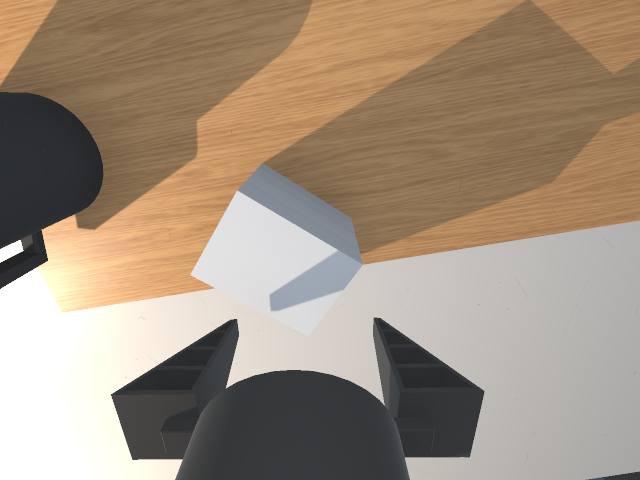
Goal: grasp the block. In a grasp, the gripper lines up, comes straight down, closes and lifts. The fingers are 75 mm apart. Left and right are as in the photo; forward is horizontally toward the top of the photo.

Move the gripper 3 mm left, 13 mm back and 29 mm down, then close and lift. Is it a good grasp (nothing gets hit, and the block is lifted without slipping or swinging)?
No

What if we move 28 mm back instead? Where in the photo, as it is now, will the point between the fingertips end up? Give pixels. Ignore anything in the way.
(306, 366)

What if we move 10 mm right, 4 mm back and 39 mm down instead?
(322, 294)

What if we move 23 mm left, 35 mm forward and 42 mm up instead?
(243, 318)

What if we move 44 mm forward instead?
(304, 254)

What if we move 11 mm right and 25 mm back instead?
(324, 361)

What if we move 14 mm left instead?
(279, 326)

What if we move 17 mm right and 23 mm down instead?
(334, 303)
